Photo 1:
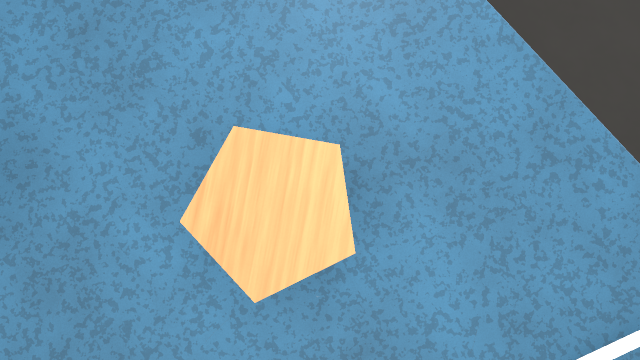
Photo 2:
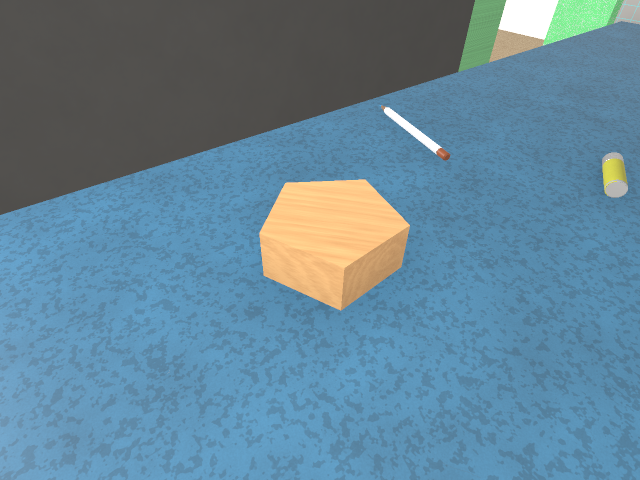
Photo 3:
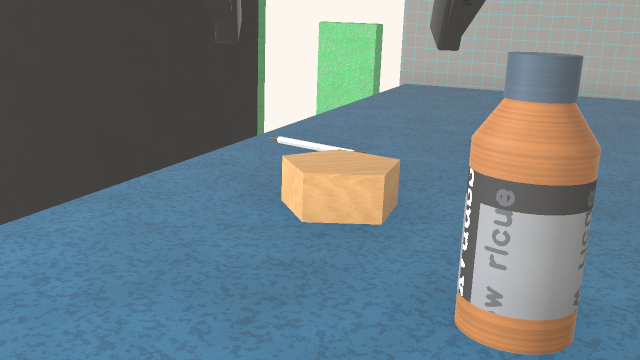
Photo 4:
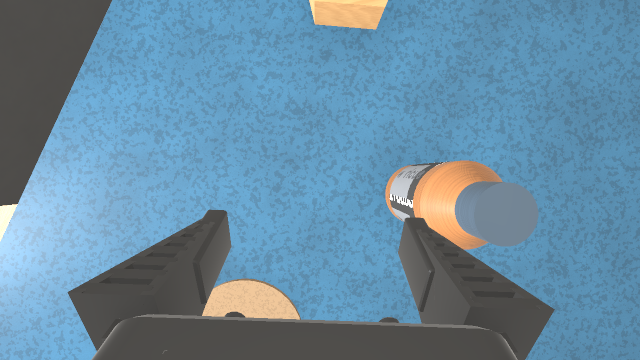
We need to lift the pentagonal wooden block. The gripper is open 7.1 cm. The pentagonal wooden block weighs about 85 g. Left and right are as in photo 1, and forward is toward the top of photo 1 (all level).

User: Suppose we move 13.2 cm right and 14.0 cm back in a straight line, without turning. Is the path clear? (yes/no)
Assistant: yes
